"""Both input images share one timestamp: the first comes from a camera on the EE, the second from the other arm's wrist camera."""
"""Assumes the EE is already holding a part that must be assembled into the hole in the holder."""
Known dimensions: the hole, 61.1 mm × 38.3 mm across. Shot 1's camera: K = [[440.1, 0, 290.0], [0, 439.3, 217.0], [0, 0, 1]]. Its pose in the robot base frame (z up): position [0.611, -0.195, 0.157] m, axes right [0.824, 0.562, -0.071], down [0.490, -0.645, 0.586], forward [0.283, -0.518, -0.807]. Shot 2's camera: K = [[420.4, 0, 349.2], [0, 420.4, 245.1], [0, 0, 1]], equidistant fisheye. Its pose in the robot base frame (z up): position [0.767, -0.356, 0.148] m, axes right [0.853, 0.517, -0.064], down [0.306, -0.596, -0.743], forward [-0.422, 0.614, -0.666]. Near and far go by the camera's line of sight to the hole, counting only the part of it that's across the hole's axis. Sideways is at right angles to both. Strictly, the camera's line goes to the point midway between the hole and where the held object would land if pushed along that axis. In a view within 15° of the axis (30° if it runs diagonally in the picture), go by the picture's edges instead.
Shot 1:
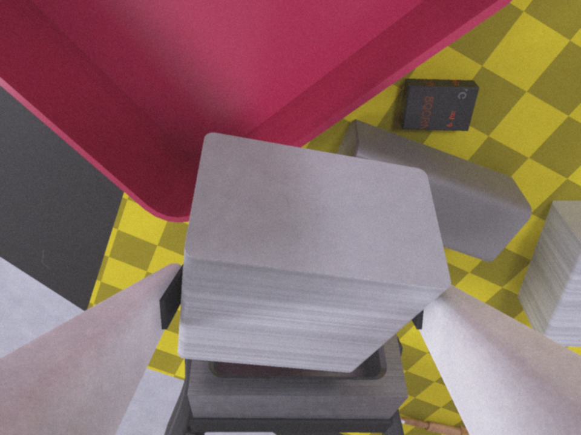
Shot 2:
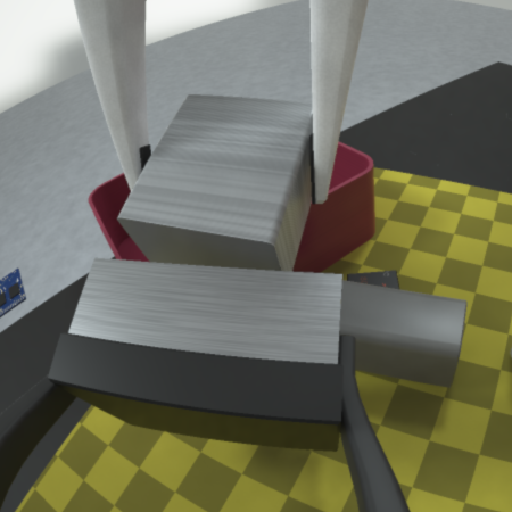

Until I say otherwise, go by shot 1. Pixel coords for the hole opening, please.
[297, 324]

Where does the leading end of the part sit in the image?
[271, 314]

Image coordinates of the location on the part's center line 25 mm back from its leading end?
[286, 281]

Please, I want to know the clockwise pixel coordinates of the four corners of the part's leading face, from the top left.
[193, 259], [348, 278], [355, 373], [176, 357]

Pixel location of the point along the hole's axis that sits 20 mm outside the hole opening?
[303, 298]

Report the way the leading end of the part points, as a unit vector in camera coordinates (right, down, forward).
[-0.22, 0.57, 0.79]

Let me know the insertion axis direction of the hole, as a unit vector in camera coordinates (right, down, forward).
[-0.09, 0.65, 0.76]

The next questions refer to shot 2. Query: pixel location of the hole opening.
[226, 308]

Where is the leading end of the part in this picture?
[202, 256]

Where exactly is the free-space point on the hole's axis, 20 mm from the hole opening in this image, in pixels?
[236, 258]

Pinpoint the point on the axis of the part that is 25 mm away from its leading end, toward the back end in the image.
[225, 199]

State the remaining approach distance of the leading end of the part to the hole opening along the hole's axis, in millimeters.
16.9 mm

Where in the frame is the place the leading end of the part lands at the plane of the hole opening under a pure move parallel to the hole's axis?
[191, 299]

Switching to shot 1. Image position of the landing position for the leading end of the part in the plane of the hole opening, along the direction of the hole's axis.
[268, 335]

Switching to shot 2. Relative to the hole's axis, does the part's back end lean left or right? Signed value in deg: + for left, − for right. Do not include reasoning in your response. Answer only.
-6

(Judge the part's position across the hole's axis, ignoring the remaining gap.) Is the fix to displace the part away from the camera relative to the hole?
Yes

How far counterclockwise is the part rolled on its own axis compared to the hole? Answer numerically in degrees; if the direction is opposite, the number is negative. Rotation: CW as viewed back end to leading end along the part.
-1

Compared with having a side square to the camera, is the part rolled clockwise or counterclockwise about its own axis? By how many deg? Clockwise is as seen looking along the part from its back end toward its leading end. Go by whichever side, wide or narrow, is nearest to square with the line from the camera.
26 degrees clockwise

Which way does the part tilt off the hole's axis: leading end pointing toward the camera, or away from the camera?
Away

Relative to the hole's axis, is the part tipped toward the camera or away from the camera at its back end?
Toward

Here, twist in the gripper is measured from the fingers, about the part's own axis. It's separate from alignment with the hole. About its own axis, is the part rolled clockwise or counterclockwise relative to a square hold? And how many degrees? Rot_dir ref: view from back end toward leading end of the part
1 degree clockwise

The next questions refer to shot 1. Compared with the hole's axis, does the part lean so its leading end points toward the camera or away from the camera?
Away

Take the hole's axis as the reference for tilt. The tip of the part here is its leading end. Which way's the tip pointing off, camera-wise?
Away from the camera.
